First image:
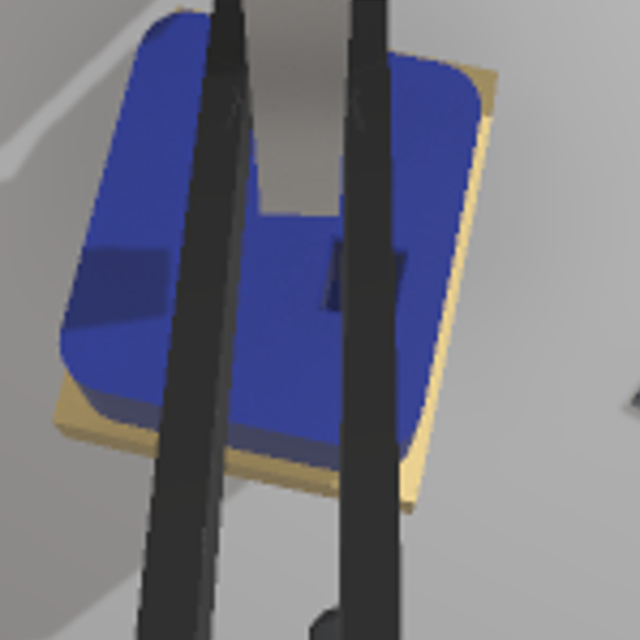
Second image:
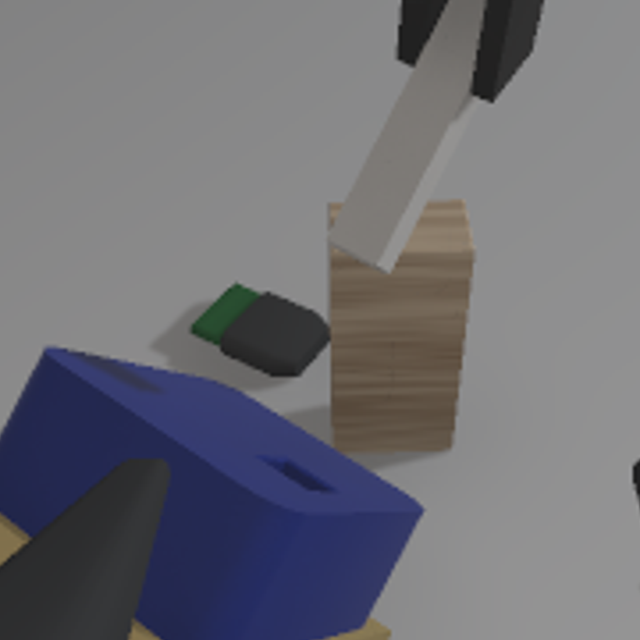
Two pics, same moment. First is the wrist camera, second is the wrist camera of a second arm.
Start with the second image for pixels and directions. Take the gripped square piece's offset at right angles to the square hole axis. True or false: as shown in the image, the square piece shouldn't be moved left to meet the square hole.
True
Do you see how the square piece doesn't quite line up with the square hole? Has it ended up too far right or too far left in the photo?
It's ended up too far left.
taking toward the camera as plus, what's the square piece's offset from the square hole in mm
-5.8 mm
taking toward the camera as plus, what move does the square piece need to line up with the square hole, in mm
+5.8 mm
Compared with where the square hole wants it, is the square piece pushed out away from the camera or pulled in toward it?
Pushed out
